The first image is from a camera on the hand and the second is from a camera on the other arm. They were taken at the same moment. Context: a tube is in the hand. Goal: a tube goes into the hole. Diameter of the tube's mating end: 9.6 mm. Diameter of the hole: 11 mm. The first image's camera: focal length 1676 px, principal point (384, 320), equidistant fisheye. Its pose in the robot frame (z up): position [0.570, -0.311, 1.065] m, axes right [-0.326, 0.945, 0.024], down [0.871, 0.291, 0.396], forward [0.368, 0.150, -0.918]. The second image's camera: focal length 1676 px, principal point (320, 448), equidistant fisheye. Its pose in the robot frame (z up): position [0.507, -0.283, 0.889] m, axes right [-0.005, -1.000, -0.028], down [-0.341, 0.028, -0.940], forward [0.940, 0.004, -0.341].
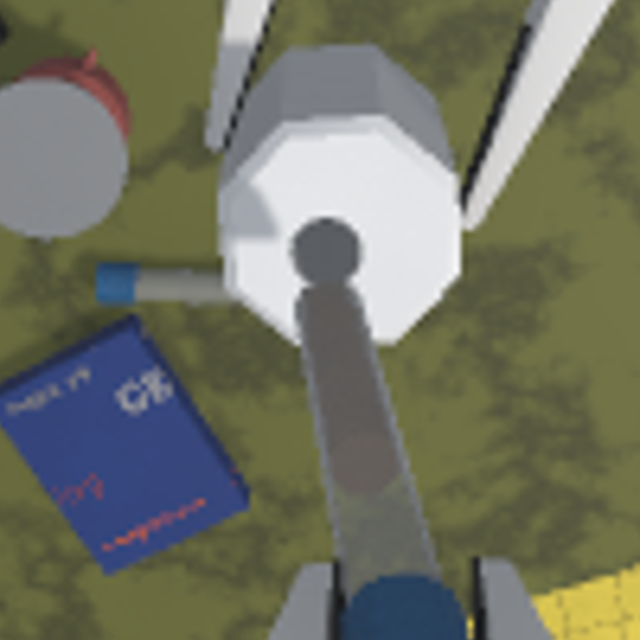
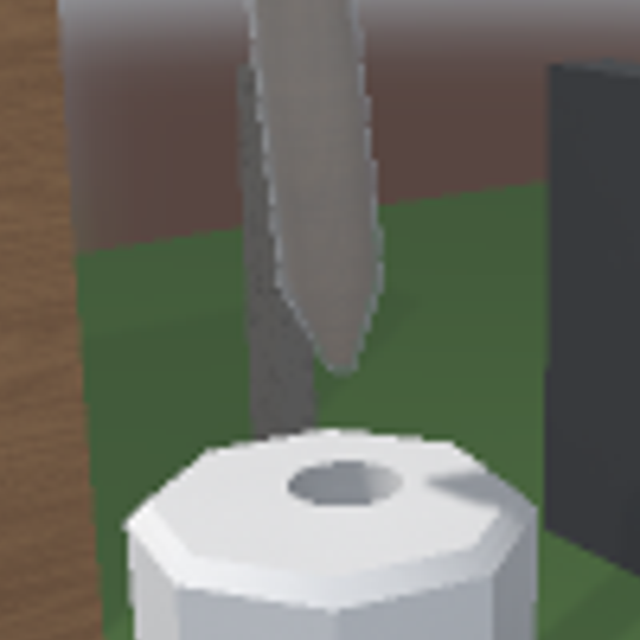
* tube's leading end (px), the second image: (341, 370)
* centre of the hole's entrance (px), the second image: (345, 483)

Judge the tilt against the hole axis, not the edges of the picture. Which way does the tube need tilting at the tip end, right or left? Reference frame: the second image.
Left

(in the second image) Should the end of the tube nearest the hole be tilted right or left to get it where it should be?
left

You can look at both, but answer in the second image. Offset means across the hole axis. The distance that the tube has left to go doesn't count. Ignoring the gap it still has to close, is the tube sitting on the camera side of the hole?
No

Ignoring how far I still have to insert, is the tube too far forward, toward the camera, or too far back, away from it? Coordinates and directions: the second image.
It's too far back.
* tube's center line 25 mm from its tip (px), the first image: (339, 354)
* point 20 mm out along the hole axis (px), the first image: (327, 300)
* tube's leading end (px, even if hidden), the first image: (323, 287)
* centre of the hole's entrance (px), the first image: (326, 252)

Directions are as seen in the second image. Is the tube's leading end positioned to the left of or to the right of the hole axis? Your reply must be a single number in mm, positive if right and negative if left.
-0.1
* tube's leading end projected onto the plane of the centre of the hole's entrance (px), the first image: (323, 262)
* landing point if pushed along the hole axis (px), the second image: (344, 477)
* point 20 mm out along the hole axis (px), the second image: (339, 280)
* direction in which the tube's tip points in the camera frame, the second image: [0.10, 0.91, 0.39]
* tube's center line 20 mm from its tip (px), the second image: (319, 162)
